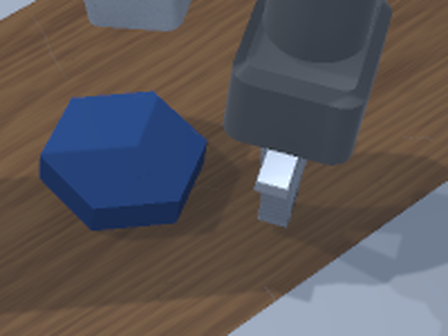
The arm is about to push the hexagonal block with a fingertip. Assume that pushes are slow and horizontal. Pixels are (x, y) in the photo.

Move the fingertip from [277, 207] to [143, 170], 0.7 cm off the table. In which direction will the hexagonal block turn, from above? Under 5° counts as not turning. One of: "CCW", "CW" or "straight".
straight
